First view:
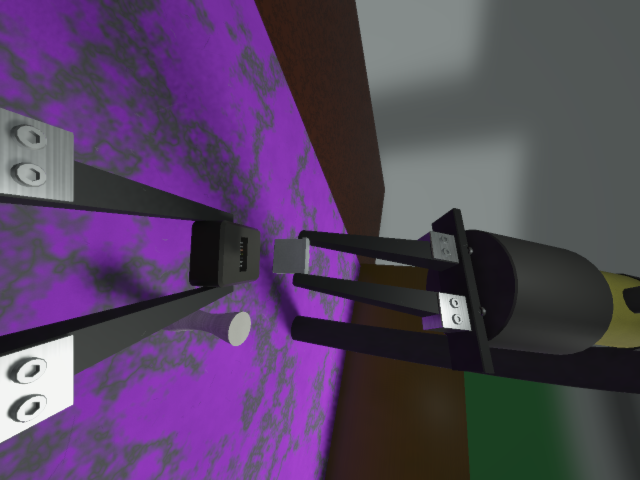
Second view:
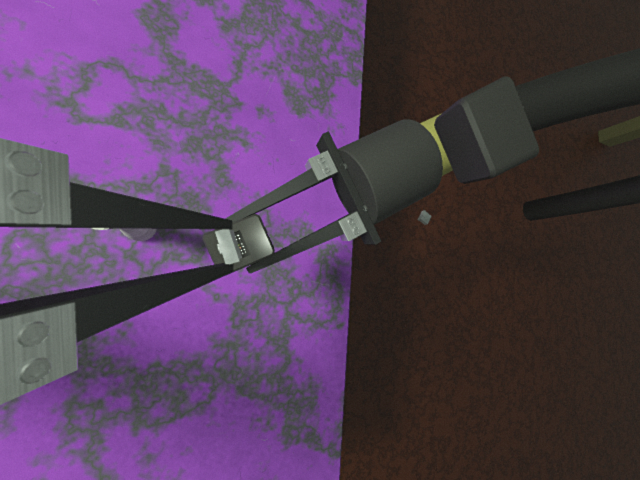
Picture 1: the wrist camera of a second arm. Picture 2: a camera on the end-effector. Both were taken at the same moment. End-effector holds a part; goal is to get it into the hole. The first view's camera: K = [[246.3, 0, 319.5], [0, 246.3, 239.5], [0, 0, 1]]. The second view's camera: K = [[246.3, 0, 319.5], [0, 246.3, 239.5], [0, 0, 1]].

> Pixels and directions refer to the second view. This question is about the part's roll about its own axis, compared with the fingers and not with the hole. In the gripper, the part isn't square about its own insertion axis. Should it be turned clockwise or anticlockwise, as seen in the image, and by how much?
clockwise, 16°
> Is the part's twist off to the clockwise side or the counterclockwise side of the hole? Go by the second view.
clockwise
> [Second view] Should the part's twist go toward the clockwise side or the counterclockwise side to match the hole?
counterclockwise
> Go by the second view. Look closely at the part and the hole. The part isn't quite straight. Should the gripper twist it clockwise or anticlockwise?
anticlockwise
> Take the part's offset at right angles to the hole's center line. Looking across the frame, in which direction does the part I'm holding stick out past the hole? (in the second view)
To the left.
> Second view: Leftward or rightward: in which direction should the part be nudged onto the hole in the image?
Rightward
